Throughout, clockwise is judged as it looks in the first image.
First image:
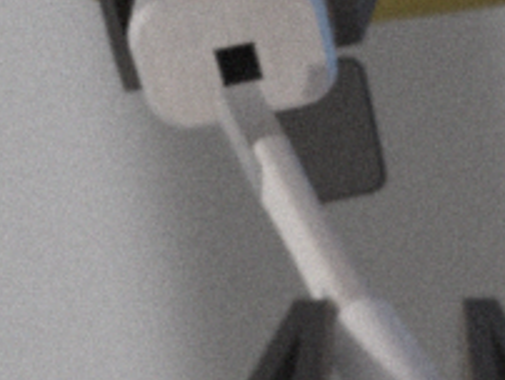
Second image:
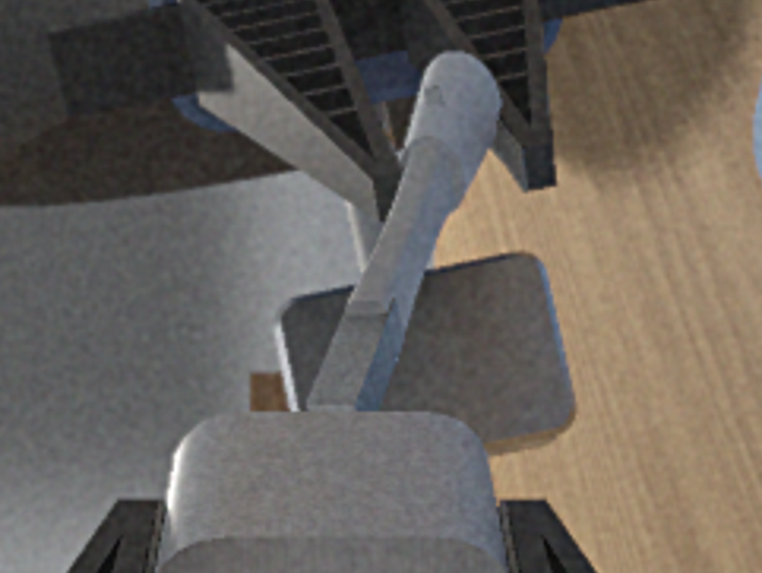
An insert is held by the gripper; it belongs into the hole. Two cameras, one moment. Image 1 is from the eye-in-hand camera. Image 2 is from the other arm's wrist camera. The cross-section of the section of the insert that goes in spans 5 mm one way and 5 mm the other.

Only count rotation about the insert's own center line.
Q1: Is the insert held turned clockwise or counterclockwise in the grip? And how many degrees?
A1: 3 degrees clockwise

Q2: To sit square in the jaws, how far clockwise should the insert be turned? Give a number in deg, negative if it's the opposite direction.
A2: -3

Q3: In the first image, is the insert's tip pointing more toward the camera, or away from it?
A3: away
